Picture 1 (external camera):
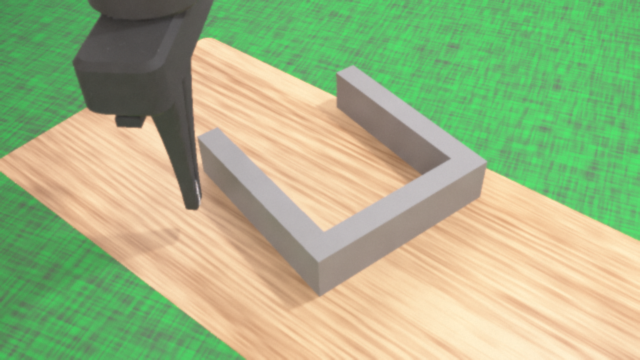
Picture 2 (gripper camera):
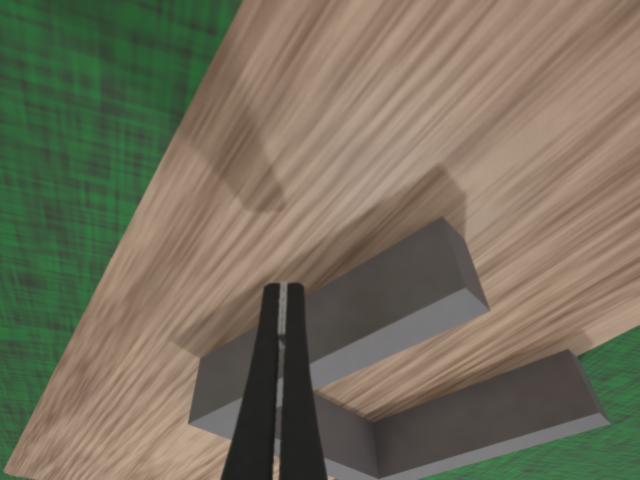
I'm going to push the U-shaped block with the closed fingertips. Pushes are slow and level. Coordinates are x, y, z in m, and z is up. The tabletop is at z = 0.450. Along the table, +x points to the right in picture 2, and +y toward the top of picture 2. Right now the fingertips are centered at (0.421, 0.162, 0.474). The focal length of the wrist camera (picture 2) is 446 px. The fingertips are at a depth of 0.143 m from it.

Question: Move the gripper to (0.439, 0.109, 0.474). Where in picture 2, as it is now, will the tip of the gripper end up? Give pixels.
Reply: (336, 372)

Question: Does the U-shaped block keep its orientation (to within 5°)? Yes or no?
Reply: Yes

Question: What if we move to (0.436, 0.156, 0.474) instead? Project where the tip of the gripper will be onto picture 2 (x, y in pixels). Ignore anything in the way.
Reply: (330, 301)

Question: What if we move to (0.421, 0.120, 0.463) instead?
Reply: (291, 333)

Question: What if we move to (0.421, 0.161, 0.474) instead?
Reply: (284, 291)

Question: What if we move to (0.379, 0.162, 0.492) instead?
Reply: (136, 339)

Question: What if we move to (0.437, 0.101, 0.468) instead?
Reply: (331, 370)

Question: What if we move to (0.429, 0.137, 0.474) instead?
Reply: (308, 334)

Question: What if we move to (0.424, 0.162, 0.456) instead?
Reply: (294, 249)
